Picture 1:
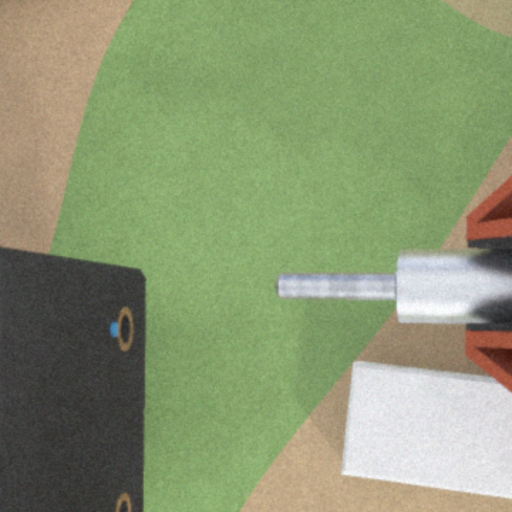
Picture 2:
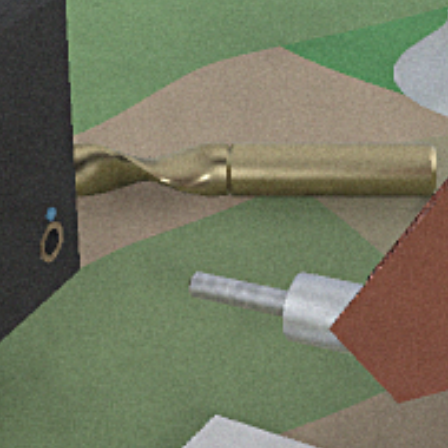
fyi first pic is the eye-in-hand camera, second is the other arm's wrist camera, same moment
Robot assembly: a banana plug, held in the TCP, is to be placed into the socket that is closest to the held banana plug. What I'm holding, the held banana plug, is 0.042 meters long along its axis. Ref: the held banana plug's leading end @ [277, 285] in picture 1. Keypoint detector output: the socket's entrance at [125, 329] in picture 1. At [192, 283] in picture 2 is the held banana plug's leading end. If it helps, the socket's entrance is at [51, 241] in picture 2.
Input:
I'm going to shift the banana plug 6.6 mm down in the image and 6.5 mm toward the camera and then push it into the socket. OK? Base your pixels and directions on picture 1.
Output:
Yes. It's already straight, so go ahead.
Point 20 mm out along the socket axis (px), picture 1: [258, 330]
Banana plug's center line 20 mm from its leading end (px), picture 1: [414, 286]
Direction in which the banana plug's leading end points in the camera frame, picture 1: [-0.98, -0.01, 0.22]
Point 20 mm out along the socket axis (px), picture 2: [163, 266]
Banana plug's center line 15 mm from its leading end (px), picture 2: [278, 302]
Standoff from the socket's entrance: 21.3 mm
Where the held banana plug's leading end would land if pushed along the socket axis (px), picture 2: [75, 258]
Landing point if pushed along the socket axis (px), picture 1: [140, 285]
